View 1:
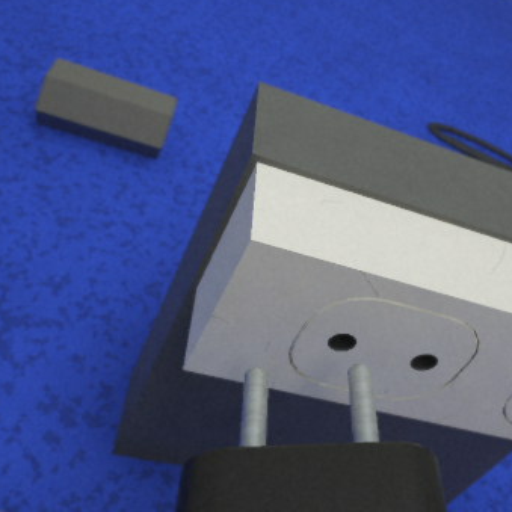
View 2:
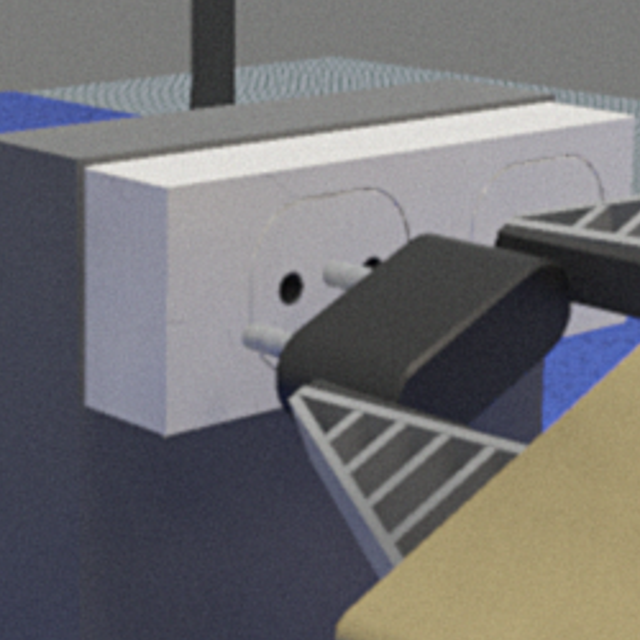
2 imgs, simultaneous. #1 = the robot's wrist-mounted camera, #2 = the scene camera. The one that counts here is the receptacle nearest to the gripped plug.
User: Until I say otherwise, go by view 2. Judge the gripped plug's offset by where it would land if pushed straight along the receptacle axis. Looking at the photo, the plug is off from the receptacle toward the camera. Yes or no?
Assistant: Yes

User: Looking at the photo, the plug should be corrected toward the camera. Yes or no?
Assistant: No

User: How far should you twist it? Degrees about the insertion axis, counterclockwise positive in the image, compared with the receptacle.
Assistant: -24

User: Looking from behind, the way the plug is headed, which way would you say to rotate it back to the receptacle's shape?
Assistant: Clockwise.

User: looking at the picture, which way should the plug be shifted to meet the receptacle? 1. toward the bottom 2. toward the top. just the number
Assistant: 2
